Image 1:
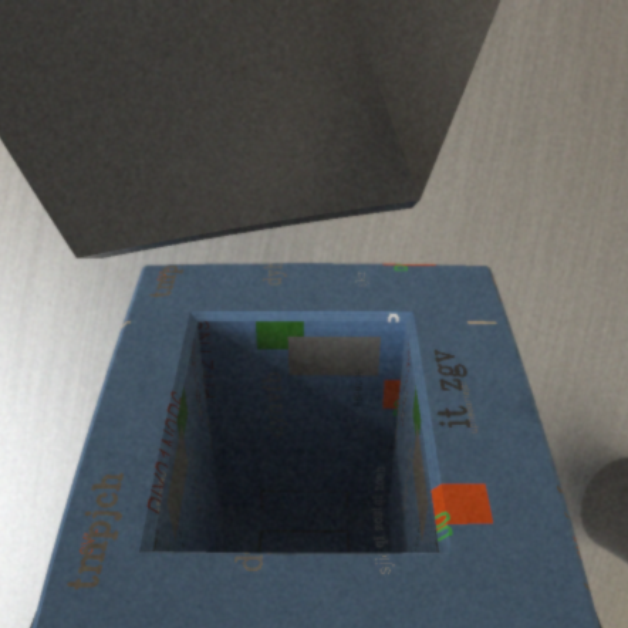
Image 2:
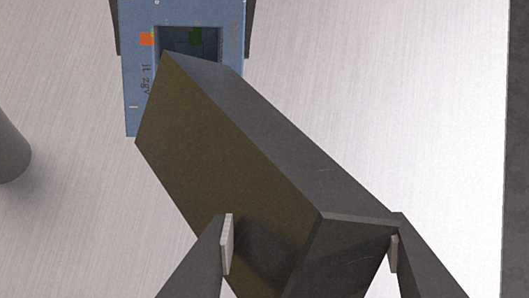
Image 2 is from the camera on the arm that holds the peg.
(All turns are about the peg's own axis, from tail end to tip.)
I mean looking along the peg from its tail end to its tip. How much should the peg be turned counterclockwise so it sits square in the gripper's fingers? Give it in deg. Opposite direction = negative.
26.1

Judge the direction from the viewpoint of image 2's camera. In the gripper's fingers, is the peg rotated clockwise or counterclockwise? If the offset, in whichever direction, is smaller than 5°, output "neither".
clockwise

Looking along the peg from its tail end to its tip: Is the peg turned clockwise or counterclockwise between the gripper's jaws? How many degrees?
clockwise, 26.1°

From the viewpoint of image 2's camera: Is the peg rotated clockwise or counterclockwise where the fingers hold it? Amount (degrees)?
clockwise, 26.1°
